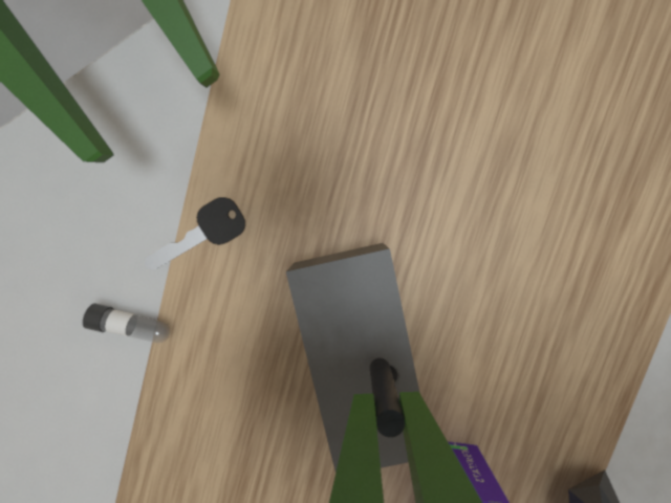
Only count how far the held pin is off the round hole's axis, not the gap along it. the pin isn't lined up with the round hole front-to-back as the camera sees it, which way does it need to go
back, away from the camera
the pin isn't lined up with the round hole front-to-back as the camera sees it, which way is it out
forward, toward the camera
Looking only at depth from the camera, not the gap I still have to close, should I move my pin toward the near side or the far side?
Toward the far side.
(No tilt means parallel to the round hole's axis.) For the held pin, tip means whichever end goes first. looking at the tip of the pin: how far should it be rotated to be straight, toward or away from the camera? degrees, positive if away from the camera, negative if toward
-4°
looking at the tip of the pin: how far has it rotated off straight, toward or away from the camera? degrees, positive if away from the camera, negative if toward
+4°
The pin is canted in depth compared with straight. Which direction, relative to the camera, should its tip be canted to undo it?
Toward the camera
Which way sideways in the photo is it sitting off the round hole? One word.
left
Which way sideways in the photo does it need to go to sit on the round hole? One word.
right
